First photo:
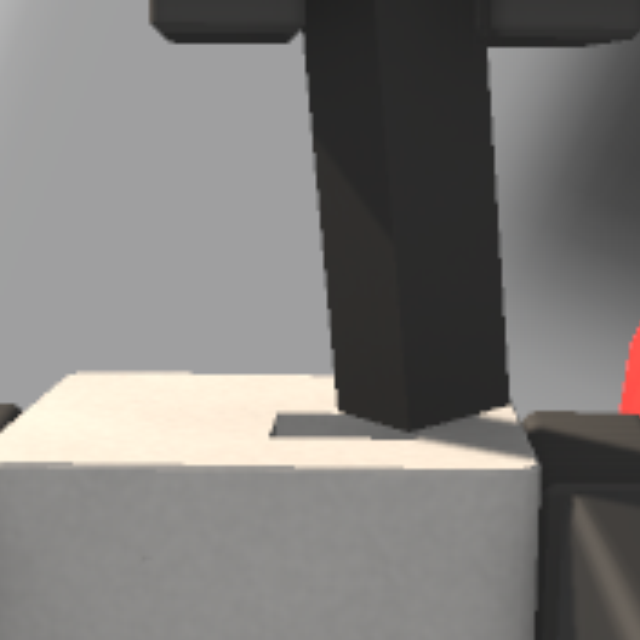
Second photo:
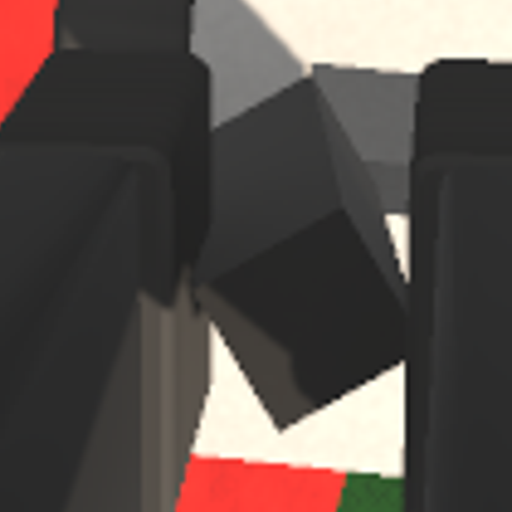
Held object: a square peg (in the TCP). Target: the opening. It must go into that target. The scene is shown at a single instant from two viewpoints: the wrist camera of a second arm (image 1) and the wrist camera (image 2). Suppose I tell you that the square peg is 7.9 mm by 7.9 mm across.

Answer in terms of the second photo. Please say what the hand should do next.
Tilt the square peg's back end 5.1 degrees to the left and 5.8 degrees further from the camera, pivoting on its tip. Twist it 35.0 degrees clockwise, as seen from its back end. Move the square peg 5 mm to the right and 2 mm nearer to the camera. Then push it straight in.
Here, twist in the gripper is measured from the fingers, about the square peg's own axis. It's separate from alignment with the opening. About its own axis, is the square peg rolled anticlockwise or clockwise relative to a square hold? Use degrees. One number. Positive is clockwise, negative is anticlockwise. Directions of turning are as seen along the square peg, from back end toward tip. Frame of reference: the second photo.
-30.4
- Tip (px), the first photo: [423, 408]
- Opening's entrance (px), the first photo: [344, 425]
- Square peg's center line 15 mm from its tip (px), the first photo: [404, 174]
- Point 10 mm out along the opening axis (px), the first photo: [346, 267]
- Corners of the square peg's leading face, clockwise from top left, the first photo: [337, 411], [435, 386], [510, 405], [409, 432]
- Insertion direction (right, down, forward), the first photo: [-0.01, 0.98, 0.20]
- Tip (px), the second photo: [286, 161]
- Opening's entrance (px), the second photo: [372, 141]
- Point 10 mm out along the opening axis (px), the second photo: [365, 191]
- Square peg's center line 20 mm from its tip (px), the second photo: [298, 242]
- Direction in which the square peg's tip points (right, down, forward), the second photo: [-0.08, -0.19, 0.98]
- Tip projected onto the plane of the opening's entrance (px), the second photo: [287, 157]
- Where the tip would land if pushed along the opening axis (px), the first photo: [422, 422]
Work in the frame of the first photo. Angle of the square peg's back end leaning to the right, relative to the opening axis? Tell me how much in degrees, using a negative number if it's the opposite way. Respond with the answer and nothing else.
-5.6
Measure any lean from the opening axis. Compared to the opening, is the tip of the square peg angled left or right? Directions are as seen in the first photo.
Right.
